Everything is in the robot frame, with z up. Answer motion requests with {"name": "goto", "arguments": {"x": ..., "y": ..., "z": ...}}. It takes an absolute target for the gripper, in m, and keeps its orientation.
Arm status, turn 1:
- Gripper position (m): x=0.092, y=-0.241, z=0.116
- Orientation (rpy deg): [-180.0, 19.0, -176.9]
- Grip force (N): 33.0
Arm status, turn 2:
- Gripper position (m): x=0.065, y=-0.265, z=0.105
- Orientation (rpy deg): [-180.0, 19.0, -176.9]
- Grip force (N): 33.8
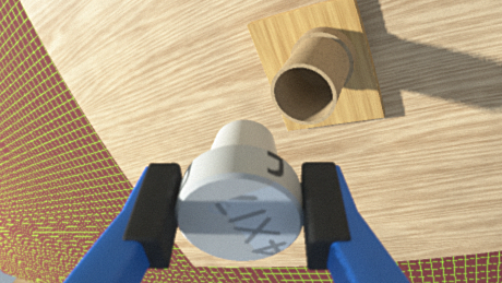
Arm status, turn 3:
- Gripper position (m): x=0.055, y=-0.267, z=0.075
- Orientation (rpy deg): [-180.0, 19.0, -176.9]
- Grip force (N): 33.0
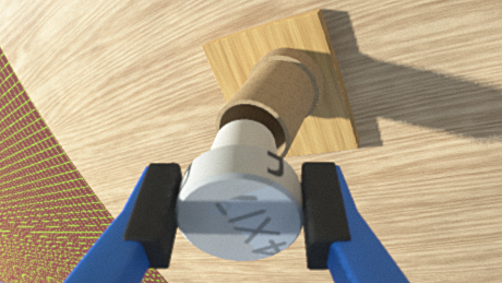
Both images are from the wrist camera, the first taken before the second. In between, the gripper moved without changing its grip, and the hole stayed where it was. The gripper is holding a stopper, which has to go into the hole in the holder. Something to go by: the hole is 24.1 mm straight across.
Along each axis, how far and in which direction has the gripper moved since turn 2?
x=-0.010, y=-0.002, z=-0.030
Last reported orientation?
[-180.0, 19.0, -176.9]
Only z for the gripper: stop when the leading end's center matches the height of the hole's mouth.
{"name": "goto", "arguments": {"x": 0.055, "y": -0.267, "z": 0.069}}
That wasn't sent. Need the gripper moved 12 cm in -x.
{"name": "goto", "arguments": {"x": -0.065, "y": -0.267, "z": 0.075}}
